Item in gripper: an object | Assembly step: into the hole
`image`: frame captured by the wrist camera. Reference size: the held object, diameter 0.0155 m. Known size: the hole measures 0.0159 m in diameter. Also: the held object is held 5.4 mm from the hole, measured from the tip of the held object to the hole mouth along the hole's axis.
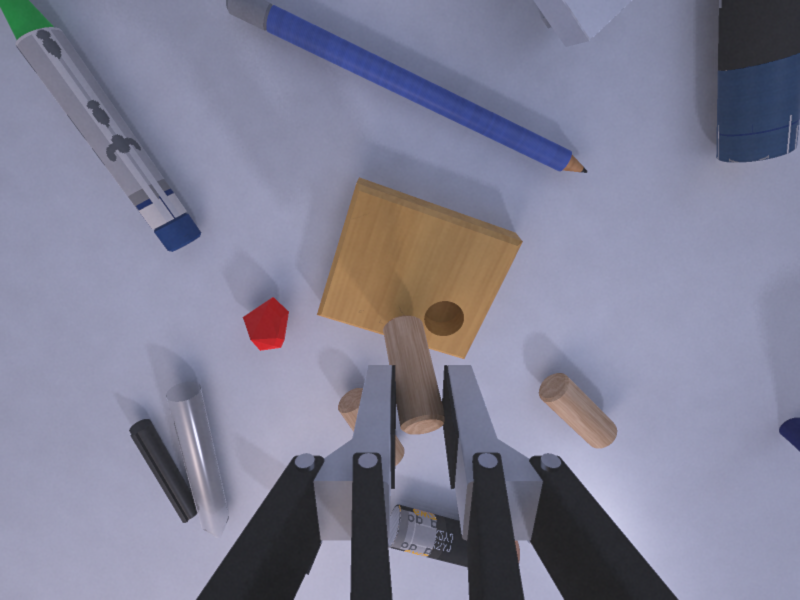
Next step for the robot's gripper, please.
Tilt the object's rear end 7 degrees left and 29 degrees towards the camera, pivoting on its leading end. Move the object 16 mm right and 2 mm away from the camera. Then slide it straight in.
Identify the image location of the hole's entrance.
(444, 318)
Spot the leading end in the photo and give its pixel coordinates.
(402, 325)
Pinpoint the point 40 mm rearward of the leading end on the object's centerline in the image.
(423, 425)
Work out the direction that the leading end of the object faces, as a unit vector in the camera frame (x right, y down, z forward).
[-0.17, -0.80, 0.58]
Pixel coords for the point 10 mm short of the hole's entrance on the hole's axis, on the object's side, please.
(446, 331)
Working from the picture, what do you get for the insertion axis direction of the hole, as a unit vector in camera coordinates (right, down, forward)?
[0.00, -0.44, 0.90]
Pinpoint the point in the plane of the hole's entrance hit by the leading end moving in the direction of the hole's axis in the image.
(402, 318)
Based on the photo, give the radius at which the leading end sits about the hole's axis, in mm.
17 mm
